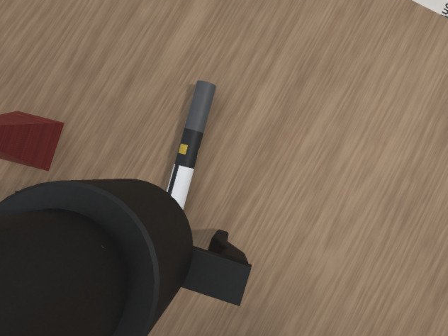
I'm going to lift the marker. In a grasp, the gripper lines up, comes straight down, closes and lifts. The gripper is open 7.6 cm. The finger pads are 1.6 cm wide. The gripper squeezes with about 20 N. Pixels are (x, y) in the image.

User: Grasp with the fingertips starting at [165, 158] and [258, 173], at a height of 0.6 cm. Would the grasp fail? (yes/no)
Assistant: yes
